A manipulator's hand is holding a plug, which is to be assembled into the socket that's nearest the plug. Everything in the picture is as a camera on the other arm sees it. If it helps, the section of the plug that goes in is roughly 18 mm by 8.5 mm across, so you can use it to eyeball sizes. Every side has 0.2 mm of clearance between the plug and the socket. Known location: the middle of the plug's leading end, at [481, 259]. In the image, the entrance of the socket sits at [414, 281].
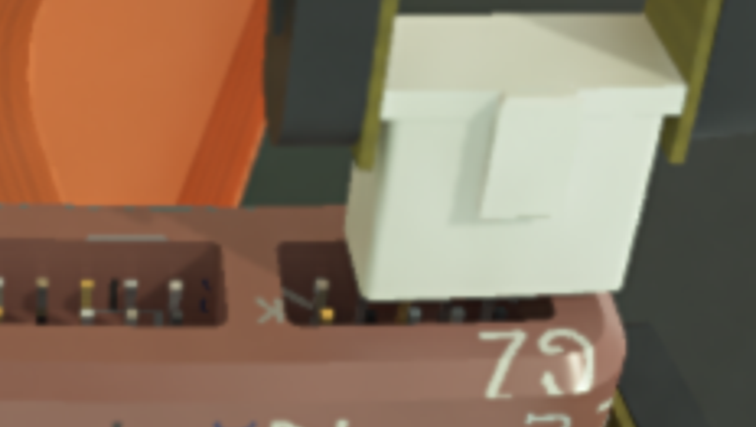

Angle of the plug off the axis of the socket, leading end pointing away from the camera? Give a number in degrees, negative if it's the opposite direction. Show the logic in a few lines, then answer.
Leading end at [481, 259]
10 mm back along its center line: [505, 138]
If it were straight, that would be at [504, 142]
The difference has a component of 3.7 px farther from the camera
At about 8.96 px/mm, that's 3.7 / 8.96 = 0.4 mm
Its rear end leans asin(0.4 / 10) = 2° that way, so its leading end points closer to the camera
Final answer: -2
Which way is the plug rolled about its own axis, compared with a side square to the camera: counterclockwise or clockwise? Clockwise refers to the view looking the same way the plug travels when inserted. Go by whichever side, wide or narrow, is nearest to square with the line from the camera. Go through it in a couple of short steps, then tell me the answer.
Across its leading end, its midline runs from [351, 263] to [605, 254]
Square to the camera, that would run from [352, 235] to [610, 282]
So it's rolled about 20° counterclockwise
Final answer: counterclockwise
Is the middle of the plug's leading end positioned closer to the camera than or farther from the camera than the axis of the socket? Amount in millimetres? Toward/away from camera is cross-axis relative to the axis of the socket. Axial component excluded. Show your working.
Leading end at [481, 259], socket at [414, 281]
Gap along the axis ≈ 1.3 mm
Pushed straight in, it lands at [478, 274]
Its miss has a component of 16.7 px farther from the camera
Scale that way ≈ 9.44 px/mm
Offset = 16.7 / 9.44 = 1.8 mm
Final answer: 1.8 mm farther
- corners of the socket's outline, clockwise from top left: [274, 240], [532, 236], [558, 320], [286, 327]
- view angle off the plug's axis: 53 degrees
